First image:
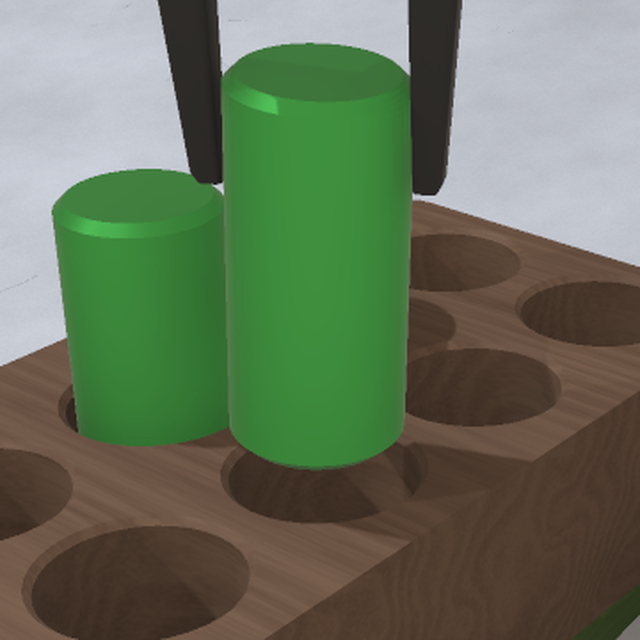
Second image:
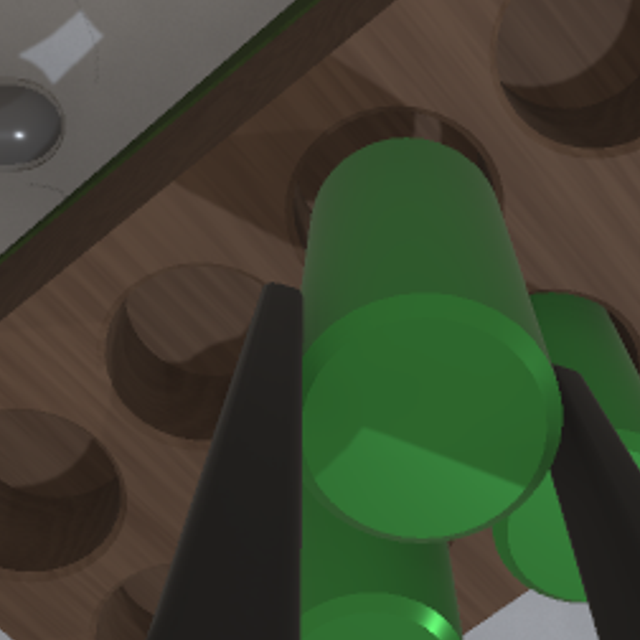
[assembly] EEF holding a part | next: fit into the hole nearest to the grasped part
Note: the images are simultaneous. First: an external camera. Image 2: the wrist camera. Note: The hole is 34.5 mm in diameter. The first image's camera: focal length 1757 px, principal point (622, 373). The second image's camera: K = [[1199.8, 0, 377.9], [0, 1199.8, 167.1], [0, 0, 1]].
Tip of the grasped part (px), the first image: (317, 429)
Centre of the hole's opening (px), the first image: (325, 468)
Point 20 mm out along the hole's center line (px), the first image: (320, 370)
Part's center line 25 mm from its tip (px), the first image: (318, 304)
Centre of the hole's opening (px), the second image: (395, 211)
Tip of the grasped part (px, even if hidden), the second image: (405, 225)
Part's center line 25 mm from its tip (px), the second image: (410, 284)
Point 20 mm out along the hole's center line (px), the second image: (403, 259)
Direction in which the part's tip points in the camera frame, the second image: [-0.01, -0.29, 0.96]
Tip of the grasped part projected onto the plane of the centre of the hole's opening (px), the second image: (402, 206)
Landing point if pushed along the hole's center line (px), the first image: (319, 471)

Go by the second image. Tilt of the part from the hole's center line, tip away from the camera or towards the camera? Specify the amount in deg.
3 degrees away

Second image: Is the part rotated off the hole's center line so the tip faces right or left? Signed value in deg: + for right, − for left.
2

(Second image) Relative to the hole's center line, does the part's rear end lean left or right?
Left

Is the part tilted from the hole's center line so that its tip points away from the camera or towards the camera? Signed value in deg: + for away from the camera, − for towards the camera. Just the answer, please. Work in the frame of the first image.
3

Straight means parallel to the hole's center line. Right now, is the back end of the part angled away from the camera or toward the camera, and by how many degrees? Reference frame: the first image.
Toward the camera, 3 degrees

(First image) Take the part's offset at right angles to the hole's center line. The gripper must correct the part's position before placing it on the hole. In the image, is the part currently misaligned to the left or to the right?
To the left

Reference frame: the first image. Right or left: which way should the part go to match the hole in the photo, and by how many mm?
Right, 1.0 mm
